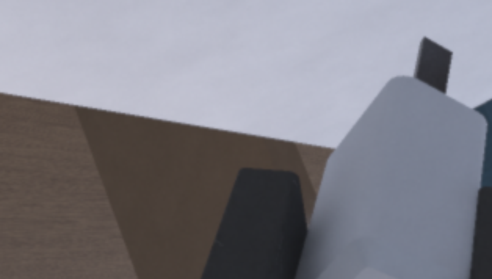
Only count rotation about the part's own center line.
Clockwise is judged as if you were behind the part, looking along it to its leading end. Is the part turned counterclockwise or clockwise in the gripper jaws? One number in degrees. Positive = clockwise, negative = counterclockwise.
31
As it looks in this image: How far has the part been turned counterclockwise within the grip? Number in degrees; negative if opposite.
-31
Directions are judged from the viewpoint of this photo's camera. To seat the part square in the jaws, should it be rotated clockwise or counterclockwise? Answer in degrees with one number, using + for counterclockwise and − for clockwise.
31
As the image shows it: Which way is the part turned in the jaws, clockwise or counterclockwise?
clockwise
